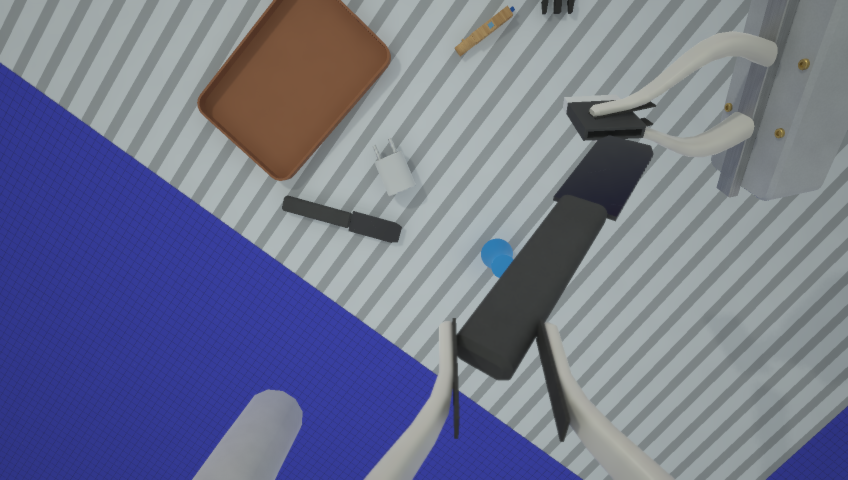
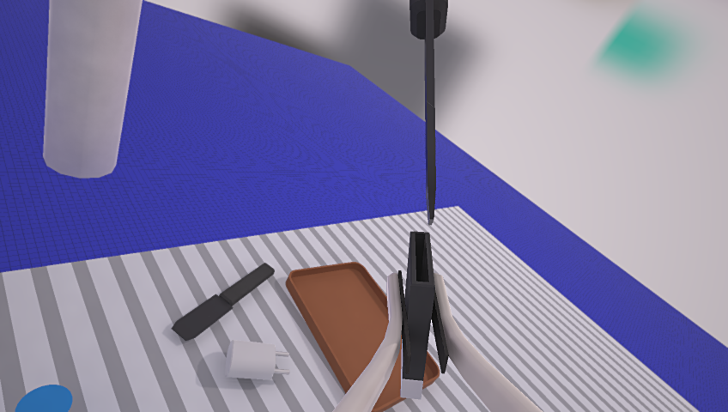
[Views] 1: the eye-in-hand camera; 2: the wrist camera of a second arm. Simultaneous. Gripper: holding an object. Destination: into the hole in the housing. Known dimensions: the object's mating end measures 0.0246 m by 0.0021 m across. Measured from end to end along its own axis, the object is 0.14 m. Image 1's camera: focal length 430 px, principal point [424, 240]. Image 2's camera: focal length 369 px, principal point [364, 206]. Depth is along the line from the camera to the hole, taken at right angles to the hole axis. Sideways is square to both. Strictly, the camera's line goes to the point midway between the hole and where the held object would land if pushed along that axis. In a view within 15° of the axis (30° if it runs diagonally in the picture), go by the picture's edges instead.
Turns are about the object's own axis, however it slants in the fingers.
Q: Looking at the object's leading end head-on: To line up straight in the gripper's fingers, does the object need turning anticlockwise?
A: yes
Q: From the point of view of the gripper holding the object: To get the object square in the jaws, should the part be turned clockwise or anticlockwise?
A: clockwise
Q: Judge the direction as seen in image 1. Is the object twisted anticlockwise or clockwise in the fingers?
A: anticlockwise
